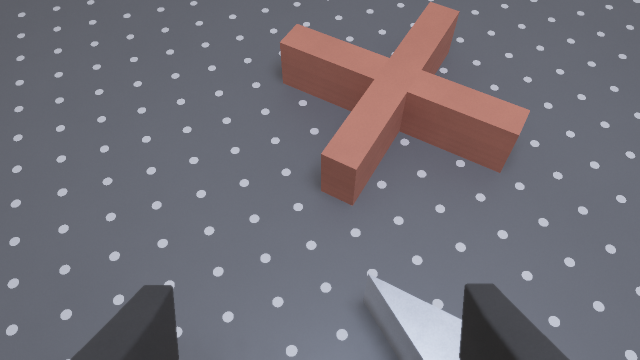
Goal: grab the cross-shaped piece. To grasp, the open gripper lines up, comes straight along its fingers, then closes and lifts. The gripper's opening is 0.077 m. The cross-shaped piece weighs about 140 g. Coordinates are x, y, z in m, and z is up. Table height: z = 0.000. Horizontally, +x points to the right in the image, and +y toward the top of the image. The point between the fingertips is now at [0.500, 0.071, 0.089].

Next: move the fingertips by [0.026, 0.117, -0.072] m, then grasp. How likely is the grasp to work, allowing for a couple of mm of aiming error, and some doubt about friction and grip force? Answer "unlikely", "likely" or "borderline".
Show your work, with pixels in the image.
Open fingertips: [295, 149] and [443, 148]
Their height above the table: 0.017 m
Way in: clear.
The fingers overlap it by 0.028 m from their tips.
Width at the pads: 0.031 m
Once gripped, the pads press on it head-on.
Weight: about 140 g
Center of mass: [394, 95]
The pads can hold that.
Answer: likely

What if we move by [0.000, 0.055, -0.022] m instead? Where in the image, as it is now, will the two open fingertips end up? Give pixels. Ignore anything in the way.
[214, 196] and [424, 196]

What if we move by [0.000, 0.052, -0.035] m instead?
[219, 223] and [419, 222]
